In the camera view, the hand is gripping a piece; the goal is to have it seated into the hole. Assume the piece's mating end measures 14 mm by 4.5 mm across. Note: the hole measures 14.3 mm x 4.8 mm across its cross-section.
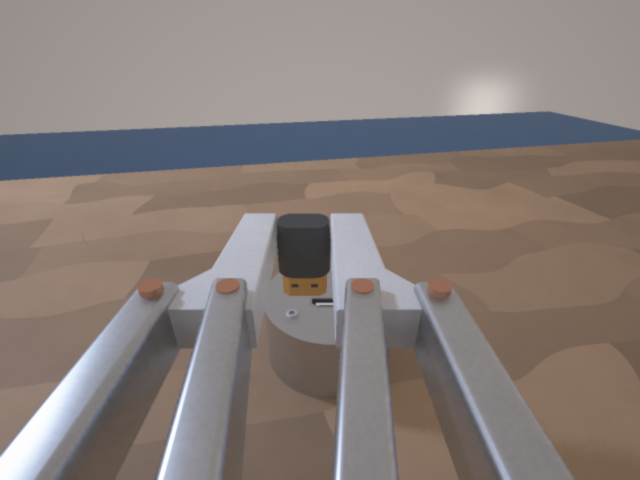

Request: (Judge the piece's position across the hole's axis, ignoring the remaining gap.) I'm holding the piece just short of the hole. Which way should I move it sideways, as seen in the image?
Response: Right.
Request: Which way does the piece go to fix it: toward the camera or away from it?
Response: Away from the camera, 14.9 mm.
